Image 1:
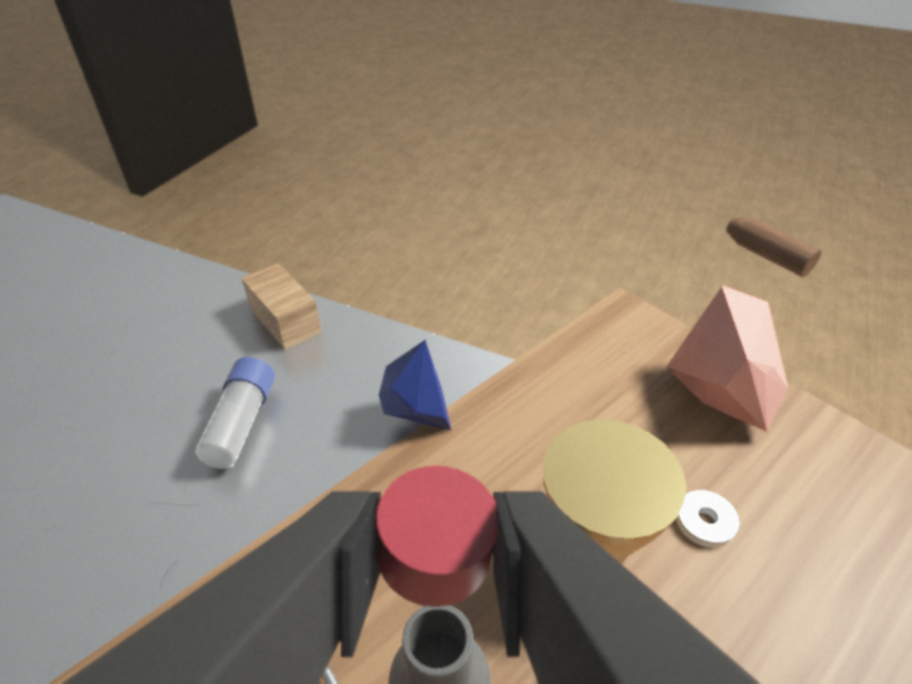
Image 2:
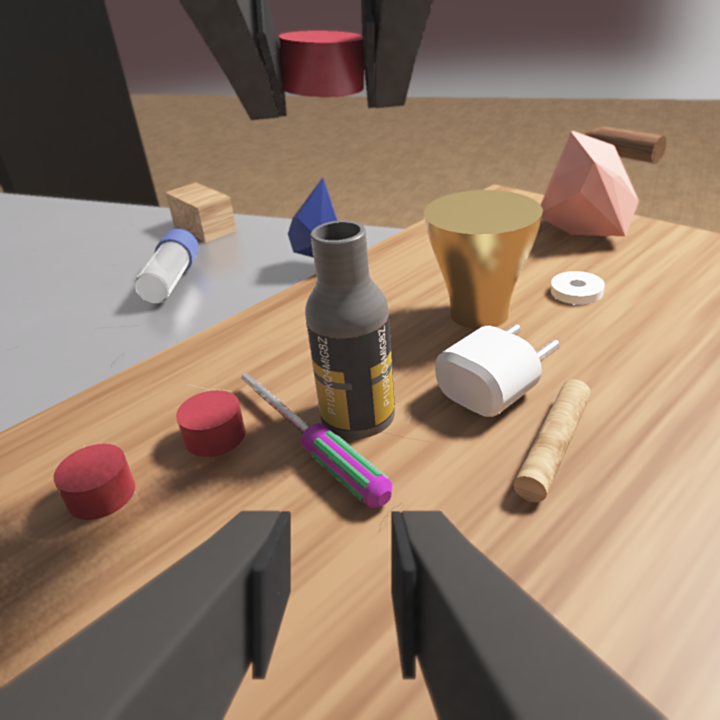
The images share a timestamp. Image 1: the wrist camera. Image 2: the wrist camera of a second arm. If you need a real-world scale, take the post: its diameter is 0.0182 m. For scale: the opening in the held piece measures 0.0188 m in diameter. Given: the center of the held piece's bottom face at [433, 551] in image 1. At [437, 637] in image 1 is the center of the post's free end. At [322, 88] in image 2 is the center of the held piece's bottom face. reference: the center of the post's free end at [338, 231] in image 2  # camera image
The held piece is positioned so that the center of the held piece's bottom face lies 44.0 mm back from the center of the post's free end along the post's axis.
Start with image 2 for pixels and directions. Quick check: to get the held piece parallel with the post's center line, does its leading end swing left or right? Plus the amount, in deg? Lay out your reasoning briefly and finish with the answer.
Leading end at [322, 88]
10 mm back along its center line: [322, 50]
If it were straight, that would be at [318, 51]
The difference has a component of 3.6 px right
At about 3.56 px/mm, that's 3.6 / 3.56 = 1.0 mm
Its back end leans asin(1.0 / 10) = 6° that way, so its leading end points left
Answer: Right, 6 degrees
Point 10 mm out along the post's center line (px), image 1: [436, 621]
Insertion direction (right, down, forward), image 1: [0.00, 0.73, 0.68]
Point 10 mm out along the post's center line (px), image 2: [334, 201]
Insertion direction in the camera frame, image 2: [0.08, 0.82, 0.56]
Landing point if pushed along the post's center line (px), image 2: [338, 231]
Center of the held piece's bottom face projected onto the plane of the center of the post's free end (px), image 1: [437, 637]
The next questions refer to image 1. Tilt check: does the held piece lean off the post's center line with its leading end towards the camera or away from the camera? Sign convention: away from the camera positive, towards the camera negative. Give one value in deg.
0
